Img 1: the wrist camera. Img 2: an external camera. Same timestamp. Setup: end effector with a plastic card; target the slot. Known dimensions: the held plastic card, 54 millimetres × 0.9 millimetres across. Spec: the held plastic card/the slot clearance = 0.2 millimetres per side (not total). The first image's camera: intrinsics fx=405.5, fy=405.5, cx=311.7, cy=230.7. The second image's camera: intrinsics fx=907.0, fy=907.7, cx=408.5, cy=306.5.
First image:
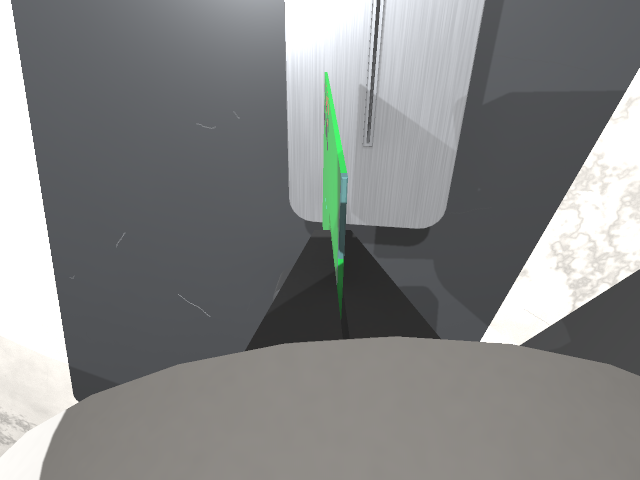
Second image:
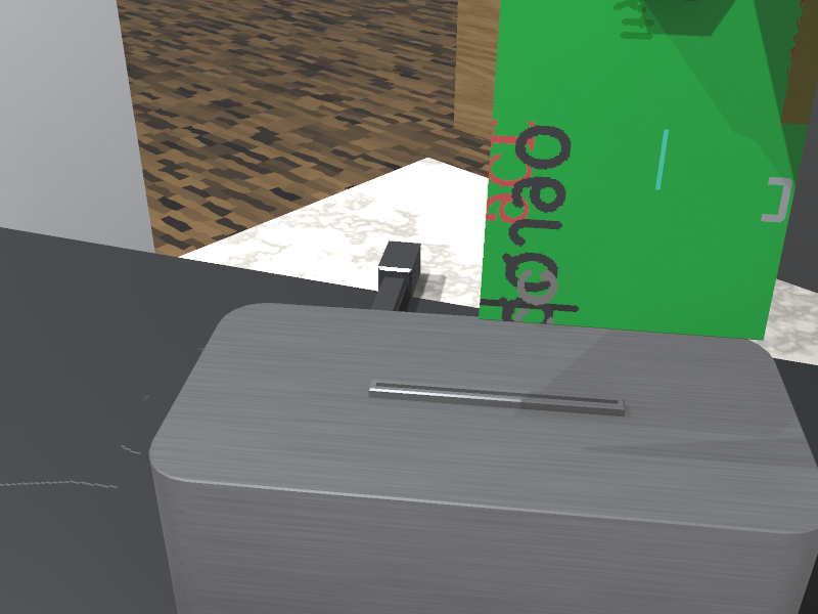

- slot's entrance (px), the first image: (373, 73)
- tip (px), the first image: (324, 153)
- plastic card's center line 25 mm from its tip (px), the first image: (326, 181)
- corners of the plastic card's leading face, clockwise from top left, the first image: (324, 76), (327, 76), (324, 217), (322, 217)
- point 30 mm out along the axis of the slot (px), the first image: (373, 88)
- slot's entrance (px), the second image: (495, 393)
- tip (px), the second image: (618, 329)
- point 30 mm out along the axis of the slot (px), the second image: (503, 276)
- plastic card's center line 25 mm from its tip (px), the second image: (635, 204)
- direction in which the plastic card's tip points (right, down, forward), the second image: [-0.03, 0.92, 0.40]
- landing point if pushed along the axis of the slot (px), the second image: (601, 443)
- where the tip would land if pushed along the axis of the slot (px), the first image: (331, 131)

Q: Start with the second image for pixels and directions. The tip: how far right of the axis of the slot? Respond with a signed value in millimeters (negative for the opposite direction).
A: 23.7

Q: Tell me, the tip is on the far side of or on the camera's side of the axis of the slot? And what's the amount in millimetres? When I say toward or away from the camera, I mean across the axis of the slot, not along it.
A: 13.3 mm to the camera's side

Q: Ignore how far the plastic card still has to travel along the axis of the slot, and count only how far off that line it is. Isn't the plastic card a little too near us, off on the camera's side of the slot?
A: Yes

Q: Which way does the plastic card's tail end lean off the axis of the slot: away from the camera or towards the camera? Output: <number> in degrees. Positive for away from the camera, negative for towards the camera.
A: 8

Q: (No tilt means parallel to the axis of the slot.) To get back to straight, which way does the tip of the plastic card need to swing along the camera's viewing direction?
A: Away from the camera

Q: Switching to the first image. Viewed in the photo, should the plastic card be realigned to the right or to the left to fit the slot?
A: Right

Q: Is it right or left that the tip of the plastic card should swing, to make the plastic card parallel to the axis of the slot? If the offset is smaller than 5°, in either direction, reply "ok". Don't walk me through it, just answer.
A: right
